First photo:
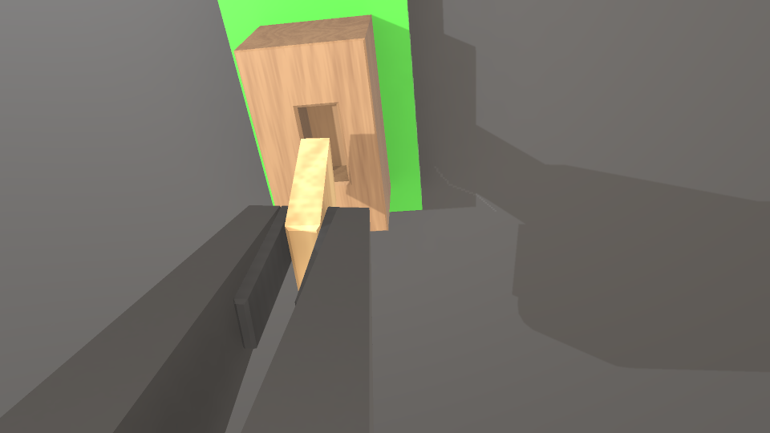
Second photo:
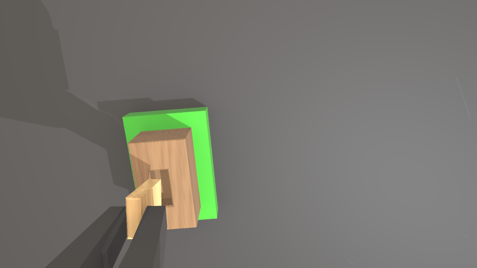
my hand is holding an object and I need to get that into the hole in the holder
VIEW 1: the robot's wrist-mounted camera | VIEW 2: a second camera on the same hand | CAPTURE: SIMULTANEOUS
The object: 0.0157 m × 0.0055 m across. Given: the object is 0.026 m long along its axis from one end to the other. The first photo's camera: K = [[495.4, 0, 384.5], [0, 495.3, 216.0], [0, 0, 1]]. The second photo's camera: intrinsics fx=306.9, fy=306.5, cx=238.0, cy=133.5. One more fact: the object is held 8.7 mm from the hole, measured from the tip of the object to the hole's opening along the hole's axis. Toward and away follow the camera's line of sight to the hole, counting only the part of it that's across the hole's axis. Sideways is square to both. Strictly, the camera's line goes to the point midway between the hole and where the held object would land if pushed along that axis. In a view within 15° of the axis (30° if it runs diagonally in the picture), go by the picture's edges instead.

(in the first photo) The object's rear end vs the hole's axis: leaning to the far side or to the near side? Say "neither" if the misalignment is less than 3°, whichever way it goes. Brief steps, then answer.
If it were straight, the object would be seen about 30° from end-on
It's seen about 37° from end-on
Its rear end leans 37 - 30 = 7° to the far side, so its tip points to the near side
Answer: Far side
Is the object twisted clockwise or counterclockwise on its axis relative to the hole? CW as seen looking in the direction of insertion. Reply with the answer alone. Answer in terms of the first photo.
Clockwise
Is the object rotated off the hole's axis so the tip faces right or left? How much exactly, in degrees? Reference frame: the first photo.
Left, 6°
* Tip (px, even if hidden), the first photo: (319, 169)
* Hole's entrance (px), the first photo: (323, 147)
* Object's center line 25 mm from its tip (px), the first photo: (308, 258)
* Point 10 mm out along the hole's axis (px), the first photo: (316, 169)
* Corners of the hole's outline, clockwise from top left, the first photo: (296, 108), (335, 105), (348, 182), (313, 185)
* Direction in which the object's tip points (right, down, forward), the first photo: [-0.02, -0.67, 0.74]
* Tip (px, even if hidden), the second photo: (155, 195)
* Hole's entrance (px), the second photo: (160, 188)
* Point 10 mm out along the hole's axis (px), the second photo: (155, 198)
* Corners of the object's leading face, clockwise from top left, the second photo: (150, 179), (160, 180), (160, 211), (151, 211)
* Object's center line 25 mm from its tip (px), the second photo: (134, 218)
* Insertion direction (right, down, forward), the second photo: [-0.02, -0.26, 0.96]
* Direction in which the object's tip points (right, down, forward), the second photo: [0.04, -0.13, 0.99]
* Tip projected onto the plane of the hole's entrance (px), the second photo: (160, 187)
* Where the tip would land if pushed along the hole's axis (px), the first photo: (325, 150)
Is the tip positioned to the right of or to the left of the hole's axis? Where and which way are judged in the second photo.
Left
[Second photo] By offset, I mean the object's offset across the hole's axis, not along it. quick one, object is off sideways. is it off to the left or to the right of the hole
to the left
